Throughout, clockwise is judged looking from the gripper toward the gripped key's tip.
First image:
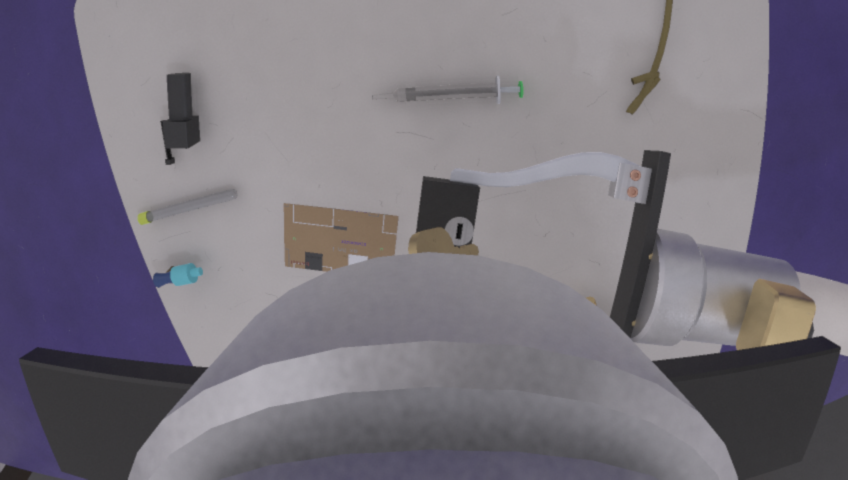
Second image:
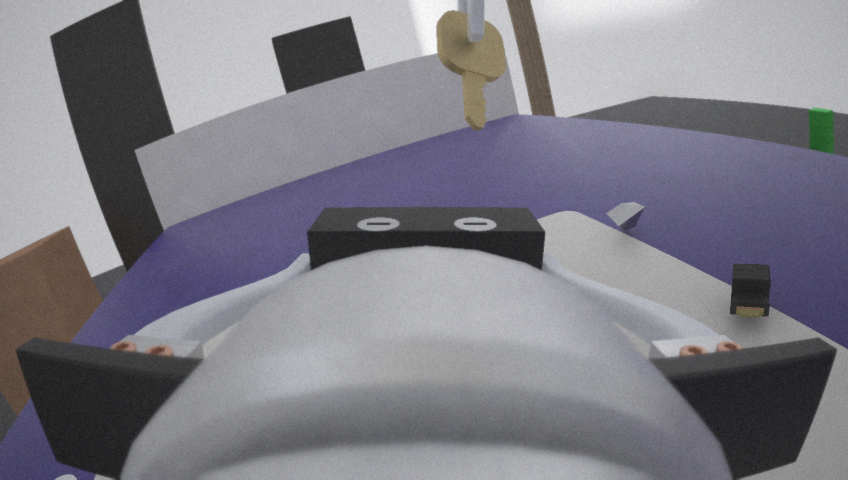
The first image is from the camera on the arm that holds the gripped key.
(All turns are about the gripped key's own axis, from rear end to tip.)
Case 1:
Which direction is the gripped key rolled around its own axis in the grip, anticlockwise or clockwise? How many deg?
17° anticlockwise
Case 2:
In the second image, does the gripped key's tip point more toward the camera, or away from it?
toward
